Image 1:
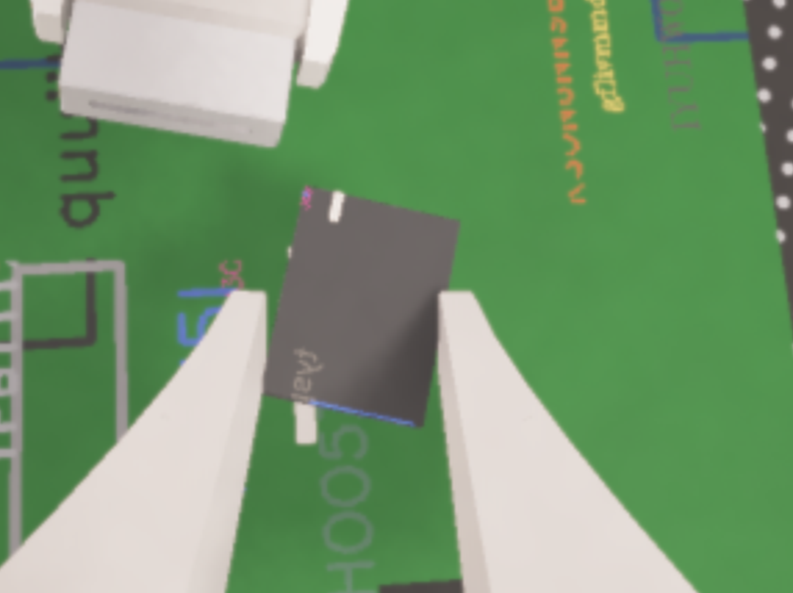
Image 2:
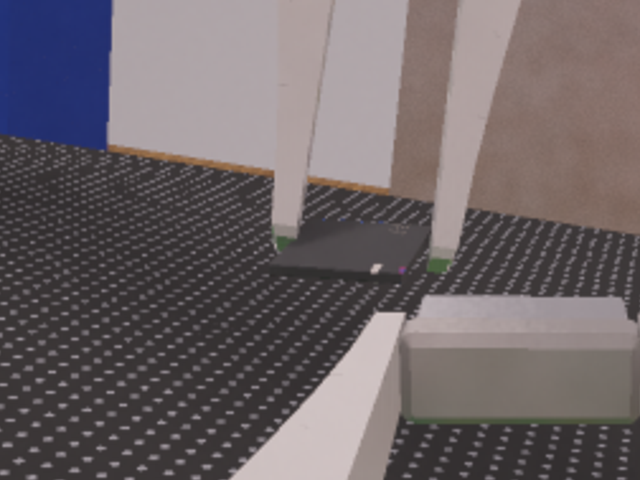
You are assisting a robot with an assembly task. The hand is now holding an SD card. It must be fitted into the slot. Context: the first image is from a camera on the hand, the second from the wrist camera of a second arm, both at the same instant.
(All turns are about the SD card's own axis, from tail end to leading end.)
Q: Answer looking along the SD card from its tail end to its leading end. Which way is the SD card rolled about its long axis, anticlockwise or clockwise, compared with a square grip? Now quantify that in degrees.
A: Clockwise, 8 deg
